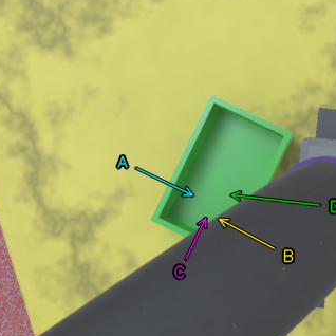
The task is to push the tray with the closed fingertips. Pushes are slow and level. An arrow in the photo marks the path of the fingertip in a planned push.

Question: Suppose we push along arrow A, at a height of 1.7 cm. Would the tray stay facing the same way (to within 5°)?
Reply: No.

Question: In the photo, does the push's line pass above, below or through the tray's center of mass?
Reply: Below it

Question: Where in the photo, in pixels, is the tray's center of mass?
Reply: (224, 177)
